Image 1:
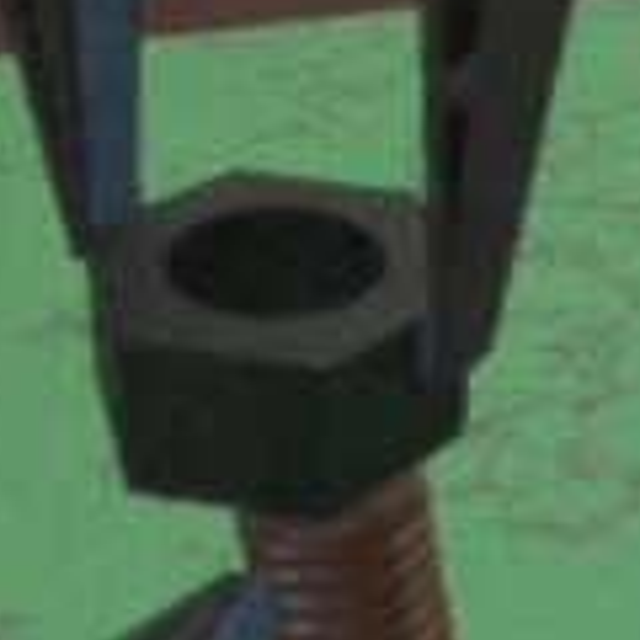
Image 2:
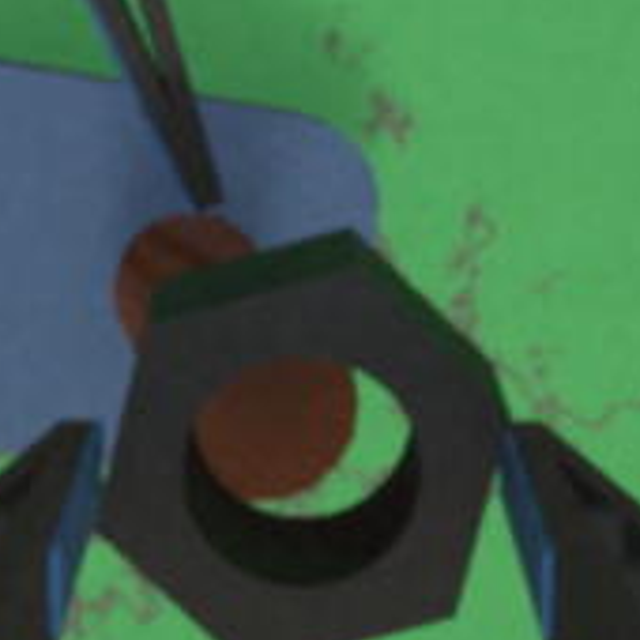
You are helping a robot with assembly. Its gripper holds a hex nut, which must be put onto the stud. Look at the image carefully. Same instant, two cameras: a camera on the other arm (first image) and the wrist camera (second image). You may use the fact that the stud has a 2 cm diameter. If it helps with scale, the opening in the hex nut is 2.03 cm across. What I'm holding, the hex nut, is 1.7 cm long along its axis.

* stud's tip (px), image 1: (326, 479)
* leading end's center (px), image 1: (279, 410)
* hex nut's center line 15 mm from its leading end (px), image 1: (276, 278)
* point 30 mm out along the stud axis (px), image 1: (268, 209)
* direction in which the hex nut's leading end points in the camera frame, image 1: [-0.08, 0.85, 0.51]
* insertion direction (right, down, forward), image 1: [0.10, 0.88, 0.45]
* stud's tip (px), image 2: (265, 410)
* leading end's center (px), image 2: (301, 412)
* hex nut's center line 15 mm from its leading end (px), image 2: (301, 465)
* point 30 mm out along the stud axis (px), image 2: (327, 514)
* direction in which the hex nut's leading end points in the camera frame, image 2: [0.00, -0.15, 0.99]
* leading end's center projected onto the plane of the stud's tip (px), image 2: (283, 385)
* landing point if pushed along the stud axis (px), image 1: (297, 490)
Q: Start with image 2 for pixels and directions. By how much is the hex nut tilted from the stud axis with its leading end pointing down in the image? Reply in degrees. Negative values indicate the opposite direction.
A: -1
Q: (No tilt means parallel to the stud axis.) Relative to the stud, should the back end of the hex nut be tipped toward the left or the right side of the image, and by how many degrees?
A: Toward the right side, 11 degrees
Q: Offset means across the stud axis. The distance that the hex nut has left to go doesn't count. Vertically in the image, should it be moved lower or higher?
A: Lower
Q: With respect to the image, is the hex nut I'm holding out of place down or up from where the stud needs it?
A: up
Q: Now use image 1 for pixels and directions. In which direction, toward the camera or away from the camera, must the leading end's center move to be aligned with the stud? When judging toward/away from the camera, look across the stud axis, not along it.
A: away
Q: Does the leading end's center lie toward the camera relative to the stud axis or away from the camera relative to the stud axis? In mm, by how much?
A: toward, 0.8 mm
